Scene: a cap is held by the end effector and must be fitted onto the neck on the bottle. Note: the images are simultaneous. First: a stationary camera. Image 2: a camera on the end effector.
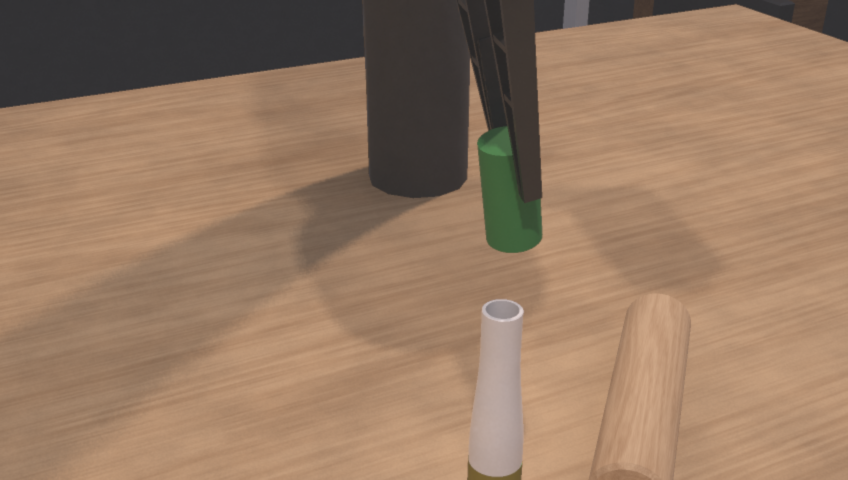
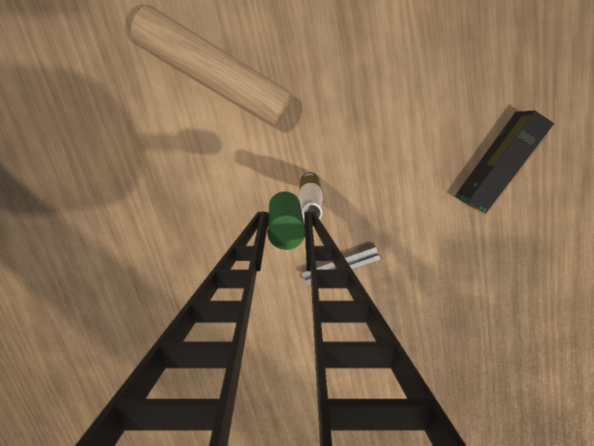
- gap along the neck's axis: 14 mm
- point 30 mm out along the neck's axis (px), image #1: (507, 212)
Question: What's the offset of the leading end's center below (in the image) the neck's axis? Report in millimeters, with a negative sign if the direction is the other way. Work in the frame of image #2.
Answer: -7
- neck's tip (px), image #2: (311, 213)
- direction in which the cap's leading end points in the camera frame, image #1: [0.11, 0.82, 0.56]
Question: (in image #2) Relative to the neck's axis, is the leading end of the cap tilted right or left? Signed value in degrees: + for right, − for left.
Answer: -5
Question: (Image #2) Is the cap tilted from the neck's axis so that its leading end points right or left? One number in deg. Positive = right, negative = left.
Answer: -5
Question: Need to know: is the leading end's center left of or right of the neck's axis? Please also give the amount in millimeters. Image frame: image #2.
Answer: 14 mm left
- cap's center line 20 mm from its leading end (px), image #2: (285, 222)
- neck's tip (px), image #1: (502, 309)
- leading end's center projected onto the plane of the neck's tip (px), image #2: (286, 200)
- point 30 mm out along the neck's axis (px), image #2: (313, 229)
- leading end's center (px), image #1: (514, 237)
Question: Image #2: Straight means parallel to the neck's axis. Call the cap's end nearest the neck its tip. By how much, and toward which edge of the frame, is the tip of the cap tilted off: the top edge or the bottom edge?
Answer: 8° toward the top edge
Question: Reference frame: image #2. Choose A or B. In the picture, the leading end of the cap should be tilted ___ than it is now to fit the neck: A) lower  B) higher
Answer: A
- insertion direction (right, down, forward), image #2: [0.02, -0.28, 0.96]
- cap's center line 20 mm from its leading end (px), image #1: (509, 176)
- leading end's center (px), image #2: (284, 206)
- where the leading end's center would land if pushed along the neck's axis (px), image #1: (511, 281)
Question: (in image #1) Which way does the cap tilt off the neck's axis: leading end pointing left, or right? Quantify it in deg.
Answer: 6° right
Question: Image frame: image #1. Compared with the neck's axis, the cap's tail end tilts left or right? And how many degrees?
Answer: 6° left
